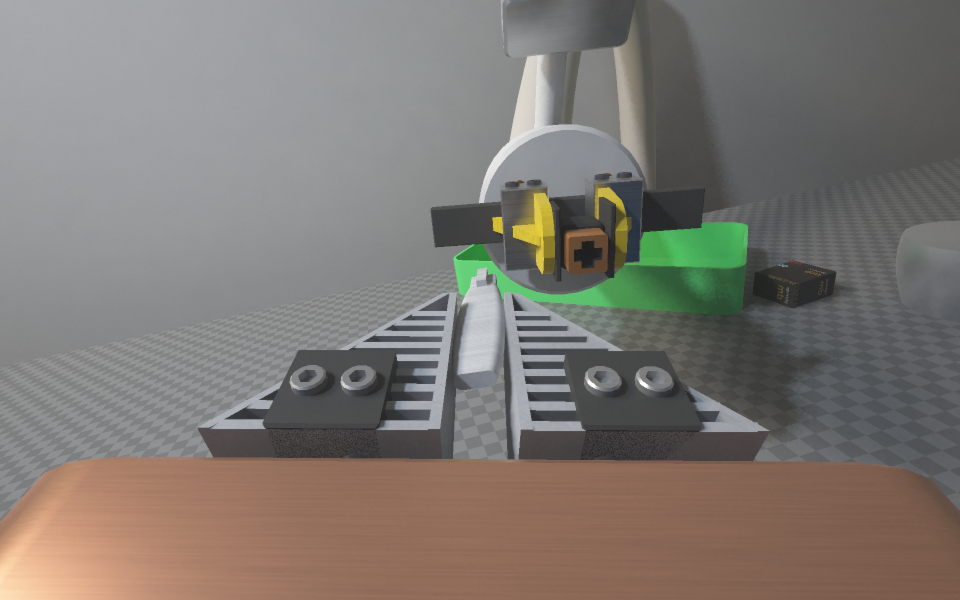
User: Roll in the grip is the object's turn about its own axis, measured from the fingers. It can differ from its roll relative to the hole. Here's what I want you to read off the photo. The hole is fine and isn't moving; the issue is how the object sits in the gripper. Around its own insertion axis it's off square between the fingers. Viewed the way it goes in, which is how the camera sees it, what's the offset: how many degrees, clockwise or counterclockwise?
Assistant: 10 degrees counterclockwise
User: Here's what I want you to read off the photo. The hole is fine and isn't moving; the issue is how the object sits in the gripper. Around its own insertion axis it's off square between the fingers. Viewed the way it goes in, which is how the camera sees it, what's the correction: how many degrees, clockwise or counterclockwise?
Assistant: 10 degrees clockwise
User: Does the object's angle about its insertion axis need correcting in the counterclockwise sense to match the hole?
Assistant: No.
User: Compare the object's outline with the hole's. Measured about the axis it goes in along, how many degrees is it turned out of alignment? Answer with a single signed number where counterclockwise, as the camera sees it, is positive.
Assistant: +6 degrees
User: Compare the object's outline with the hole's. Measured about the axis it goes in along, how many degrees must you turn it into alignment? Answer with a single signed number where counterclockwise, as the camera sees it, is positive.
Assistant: -6 degrees
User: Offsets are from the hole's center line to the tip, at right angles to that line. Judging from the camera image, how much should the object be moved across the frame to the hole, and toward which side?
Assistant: 31 mm toward the right
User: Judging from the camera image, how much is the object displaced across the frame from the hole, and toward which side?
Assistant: 31 mm toward the left
